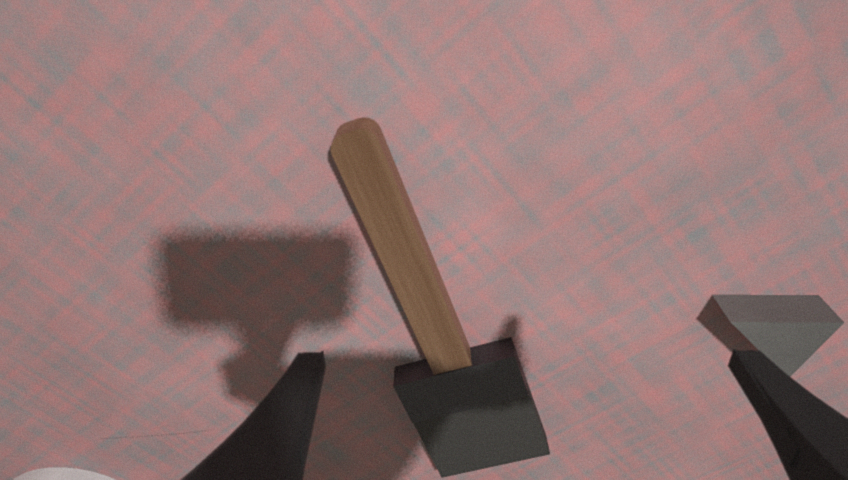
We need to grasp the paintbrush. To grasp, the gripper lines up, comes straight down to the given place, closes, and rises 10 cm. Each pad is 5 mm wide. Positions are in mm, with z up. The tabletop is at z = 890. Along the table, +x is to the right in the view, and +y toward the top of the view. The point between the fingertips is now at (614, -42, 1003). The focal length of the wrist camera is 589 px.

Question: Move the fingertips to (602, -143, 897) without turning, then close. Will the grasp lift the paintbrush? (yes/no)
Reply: yes

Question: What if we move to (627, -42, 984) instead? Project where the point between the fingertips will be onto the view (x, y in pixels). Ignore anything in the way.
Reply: (572, 305)

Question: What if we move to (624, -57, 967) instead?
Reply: (540, 308)

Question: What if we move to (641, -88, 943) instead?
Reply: (570, 336)

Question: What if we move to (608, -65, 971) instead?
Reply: (484, 339)

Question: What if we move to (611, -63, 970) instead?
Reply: (494, 333)

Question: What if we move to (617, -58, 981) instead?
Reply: (521, 343)

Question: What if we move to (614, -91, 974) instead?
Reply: (498, 412)

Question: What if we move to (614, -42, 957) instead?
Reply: (503, 245)
